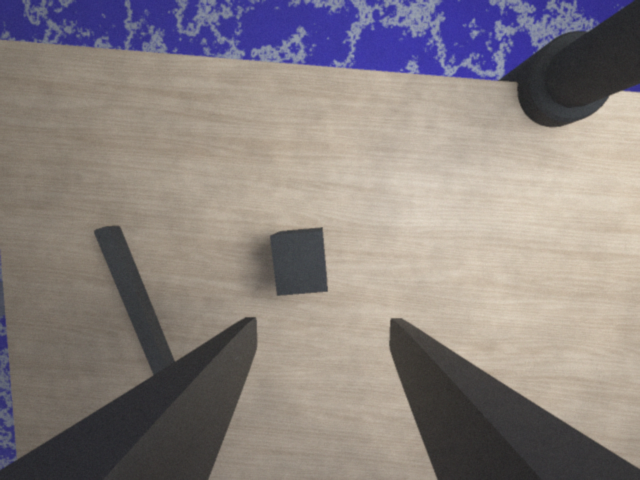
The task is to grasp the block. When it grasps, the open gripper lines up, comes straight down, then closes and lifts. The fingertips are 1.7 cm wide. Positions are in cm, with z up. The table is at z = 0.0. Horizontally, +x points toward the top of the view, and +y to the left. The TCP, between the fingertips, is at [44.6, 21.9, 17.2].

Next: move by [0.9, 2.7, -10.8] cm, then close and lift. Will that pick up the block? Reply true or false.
false

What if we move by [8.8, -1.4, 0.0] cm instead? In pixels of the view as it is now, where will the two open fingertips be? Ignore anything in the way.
[279, 162] and [424, 162]

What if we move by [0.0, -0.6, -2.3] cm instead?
[276, 314] and [388, 314]
